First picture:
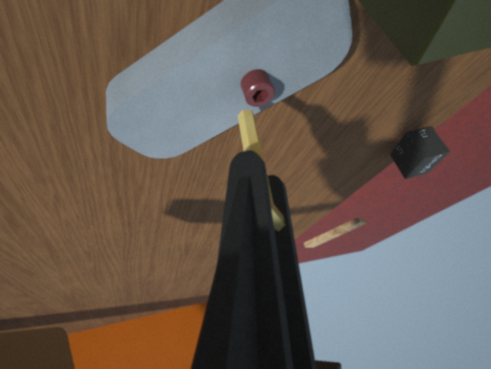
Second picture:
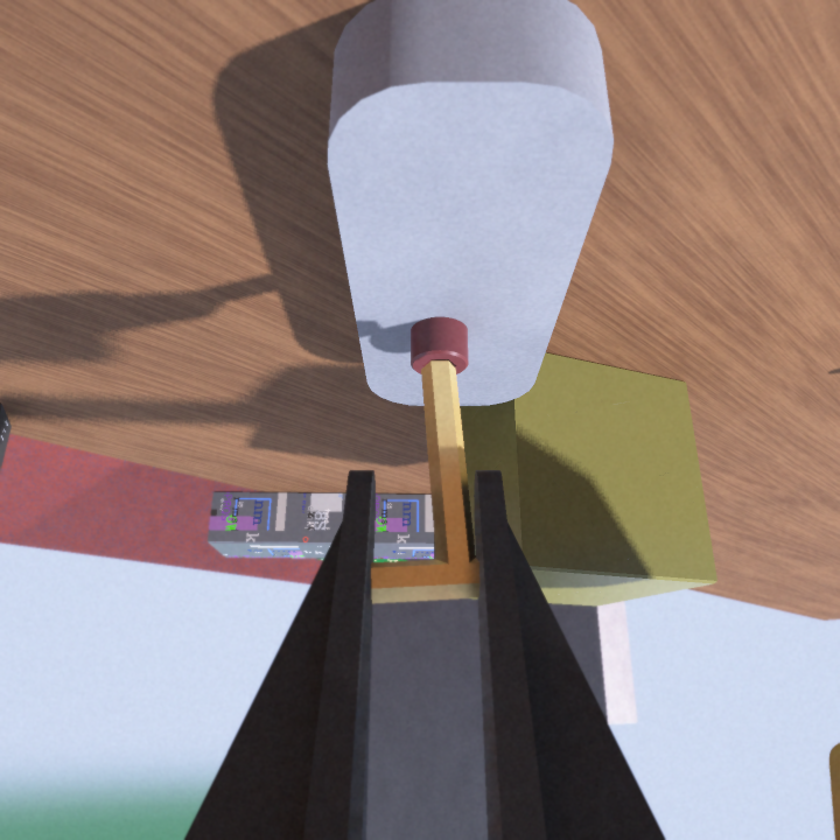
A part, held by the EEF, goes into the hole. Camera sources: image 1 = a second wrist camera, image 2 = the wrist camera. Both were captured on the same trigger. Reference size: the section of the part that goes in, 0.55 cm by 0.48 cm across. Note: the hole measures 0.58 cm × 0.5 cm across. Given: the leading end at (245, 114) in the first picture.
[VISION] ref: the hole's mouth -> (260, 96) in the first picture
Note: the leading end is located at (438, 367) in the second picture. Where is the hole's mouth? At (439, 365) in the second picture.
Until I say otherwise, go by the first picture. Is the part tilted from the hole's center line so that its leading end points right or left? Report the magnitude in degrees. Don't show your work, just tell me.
5.7° right
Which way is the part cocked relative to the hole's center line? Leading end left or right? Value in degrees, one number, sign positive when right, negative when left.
5.7
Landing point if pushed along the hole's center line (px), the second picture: (438, 347)
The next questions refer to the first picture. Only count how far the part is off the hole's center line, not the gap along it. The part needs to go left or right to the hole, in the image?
Right
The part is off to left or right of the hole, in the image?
Left
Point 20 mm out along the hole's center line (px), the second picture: (440, 478)
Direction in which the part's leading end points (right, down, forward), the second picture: [-0.07, -0.89, 0.46]
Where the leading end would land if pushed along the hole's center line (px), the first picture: (243, 106)
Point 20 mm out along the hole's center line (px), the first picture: (279, 144)
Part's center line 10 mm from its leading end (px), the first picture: (250, 138)
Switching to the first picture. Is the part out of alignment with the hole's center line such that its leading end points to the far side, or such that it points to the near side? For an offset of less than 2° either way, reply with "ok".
Far side
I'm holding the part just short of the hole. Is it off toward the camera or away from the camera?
It's off away from the camera.
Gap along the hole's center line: 3.5 mm
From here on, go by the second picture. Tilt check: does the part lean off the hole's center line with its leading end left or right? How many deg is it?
4.2° left
